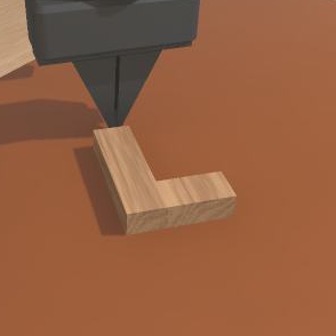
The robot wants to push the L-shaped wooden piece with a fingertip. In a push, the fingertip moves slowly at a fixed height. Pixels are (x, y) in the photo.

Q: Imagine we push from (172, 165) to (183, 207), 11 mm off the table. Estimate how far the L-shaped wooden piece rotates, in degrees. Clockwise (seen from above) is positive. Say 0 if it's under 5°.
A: 16
